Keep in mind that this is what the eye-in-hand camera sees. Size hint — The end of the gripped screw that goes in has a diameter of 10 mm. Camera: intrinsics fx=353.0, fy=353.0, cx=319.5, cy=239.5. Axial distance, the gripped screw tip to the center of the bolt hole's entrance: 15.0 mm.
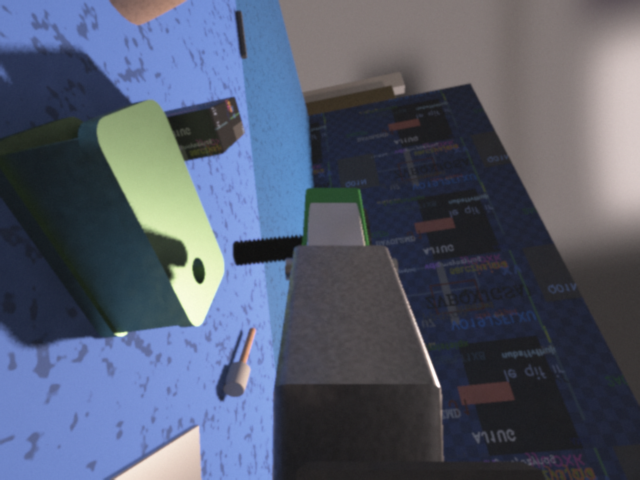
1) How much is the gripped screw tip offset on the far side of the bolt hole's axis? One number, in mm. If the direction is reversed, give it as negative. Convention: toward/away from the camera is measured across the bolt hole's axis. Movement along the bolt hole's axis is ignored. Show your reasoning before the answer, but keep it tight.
Leading end at [235, 253], bolt hole at [198, 270]
Gap along the axis ≈ 15.0 mm
Pushed straight in, it lands at [198, 259]
Its miss has a component of 1.1 px away from the camera
Scale that way ≈ 1.23 px/mm
Offset = 1.1 / 1.23 = 0.9 mm
Final answer: 0.9
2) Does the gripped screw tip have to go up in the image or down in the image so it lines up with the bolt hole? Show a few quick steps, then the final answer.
Leading end at [235, 253], bolt hole at [198, 270]
Gap along the axis ≈ 15.0 mm
Pushed straight in, it lands at [198, 259]
Its miss has a component of 11.3 px up in the image
Scale that way ≈ 2.63 px/mm
Offset = 11.3 / 2.63 = 4.3 mm
Final answer: Down
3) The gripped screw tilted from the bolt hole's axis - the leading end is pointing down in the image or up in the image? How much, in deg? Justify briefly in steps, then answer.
Leading end at [235, 253]
20 mm back along its center line: [288, 248]
If it were straight, that would be at [287, 245]
The difference has a component of 2.7 px down in the image
At about 2.68 px/mm, that's 2.7 / 2.68 = 1.0 mm
Its rear end leans asin(1.0 / 20) = 3° that way, so its leading end points up in the image
Final answer: Up, 3°
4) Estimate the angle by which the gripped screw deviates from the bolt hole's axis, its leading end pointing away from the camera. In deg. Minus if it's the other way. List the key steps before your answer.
Leading end at [235, 253]
20 mm back along its center line: [288, 248]
If it were straight, that would be at [287, 245]
The difference has a component of 1.1 px away from the camera
At about 0.57 px/mm, that's 1.1 / 0.57 = 1.9 mm
Its rear end leans asin(1.9 / 20) = 5° that way, so its leading end points towards the camera
Final answer: -5
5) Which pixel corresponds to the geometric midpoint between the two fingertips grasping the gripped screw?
[331, 232]
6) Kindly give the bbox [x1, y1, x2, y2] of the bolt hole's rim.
[192, 257, 205, 284]
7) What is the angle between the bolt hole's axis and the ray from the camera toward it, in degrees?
64°
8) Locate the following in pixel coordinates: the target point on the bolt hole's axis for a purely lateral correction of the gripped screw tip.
[236, 265]
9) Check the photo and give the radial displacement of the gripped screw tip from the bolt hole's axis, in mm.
4.4 mm
